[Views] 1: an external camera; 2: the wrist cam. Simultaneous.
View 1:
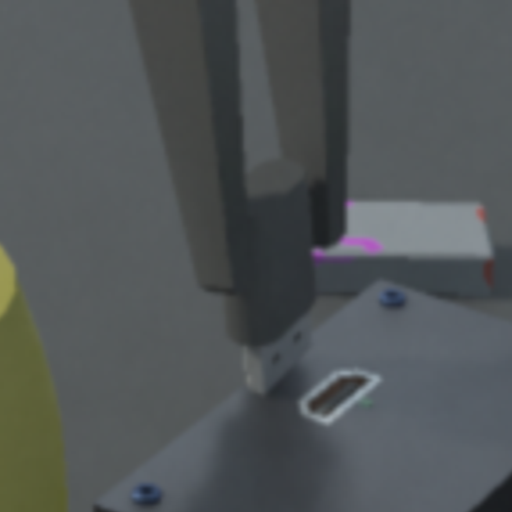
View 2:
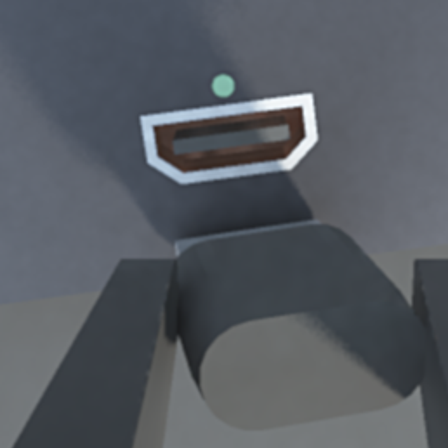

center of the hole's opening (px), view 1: (336,394)
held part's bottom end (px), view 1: (276,367)
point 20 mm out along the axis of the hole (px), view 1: (344,275)
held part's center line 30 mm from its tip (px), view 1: (262,199)
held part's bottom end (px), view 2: (248,251)
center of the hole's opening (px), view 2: (231,141)
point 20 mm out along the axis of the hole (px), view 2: (230,175)
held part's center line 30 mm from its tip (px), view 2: (311,357)
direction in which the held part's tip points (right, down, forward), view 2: [-0.19, -0.30, 0.94]
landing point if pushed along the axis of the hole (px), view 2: (248,249)
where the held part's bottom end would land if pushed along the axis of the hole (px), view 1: (276,374)

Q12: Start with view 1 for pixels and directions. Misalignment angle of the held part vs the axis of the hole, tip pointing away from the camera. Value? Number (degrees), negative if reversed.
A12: 5

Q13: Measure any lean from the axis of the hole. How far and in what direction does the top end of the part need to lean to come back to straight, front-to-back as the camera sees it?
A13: 5° away from the camera

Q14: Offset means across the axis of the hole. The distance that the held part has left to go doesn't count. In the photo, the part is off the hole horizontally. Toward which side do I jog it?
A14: The right side

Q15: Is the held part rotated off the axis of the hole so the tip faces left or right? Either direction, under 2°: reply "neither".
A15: right

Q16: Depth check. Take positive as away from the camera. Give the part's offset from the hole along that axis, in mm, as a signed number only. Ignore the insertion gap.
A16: +5.0

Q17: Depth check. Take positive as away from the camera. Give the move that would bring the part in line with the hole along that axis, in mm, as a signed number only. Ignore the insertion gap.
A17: -5.0

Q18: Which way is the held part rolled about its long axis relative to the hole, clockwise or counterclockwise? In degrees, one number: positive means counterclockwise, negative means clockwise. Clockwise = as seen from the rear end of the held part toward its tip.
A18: -1

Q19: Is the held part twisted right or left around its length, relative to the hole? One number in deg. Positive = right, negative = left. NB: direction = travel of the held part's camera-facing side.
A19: -1
